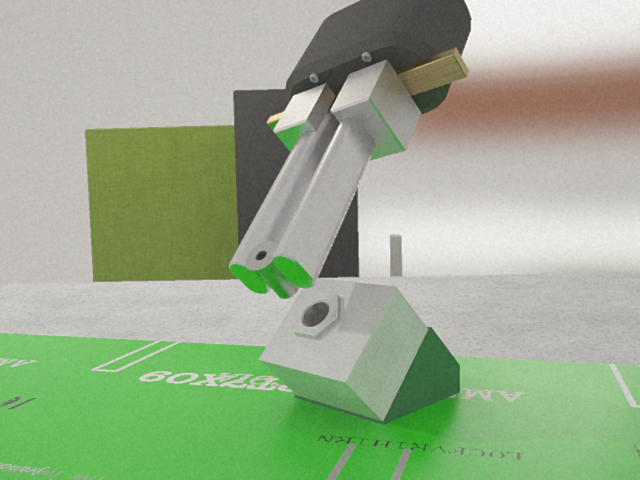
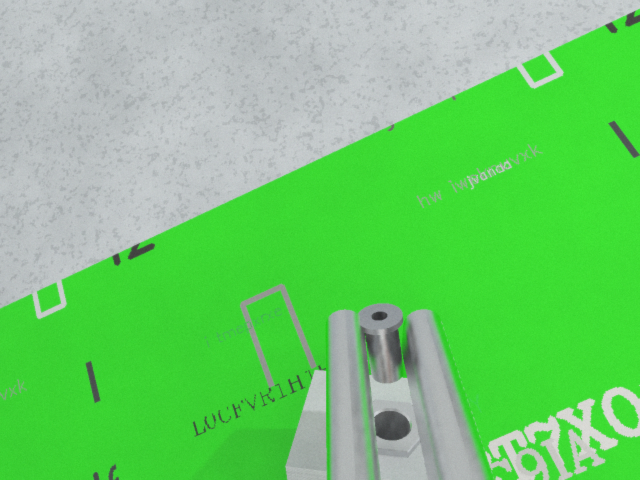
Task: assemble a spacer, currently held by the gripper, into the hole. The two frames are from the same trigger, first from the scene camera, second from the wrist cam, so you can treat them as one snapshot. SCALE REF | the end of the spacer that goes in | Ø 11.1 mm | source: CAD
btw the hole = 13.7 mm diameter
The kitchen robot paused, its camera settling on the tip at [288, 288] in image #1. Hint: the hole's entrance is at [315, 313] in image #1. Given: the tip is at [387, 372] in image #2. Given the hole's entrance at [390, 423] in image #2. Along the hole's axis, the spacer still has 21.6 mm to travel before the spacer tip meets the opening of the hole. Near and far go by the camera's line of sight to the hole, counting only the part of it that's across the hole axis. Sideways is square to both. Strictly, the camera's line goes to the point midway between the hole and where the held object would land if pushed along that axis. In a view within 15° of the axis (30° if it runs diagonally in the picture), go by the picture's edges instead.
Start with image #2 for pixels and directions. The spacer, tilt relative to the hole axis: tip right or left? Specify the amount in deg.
right, 6°
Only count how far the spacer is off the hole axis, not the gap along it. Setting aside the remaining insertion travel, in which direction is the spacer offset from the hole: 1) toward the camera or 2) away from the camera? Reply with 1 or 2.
2
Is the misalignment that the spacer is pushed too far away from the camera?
Yes
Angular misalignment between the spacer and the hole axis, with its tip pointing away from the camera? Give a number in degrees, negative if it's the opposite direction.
-1
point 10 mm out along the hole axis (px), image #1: [303, 300]
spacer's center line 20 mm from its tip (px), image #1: [265, 260]
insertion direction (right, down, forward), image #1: [0.52, 0.64, 0.57]
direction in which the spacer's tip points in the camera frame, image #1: [0.45, 0.62, 0.65]
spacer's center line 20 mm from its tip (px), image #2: [380, 324]
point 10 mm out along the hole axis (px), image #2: [390, 402]
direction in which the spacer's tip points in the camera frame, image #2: [0.17, 0.90, 0.41]
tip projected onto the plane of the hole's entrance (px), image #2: [387, 418]
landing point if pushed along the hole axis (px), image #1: [314, 317]
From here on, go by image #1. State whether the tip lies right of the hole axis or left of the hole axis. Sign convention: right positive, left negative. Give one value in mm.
-1.4
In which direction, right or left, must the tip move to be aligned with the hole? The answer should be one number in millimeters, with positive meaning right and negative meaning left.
1.4
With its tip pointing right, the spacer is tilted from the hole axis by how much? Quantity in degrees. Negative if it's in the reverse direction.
-2
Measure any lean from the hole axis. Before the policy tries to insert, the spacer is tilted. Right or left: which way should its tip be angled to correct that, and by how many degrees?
Right, 2 degrees
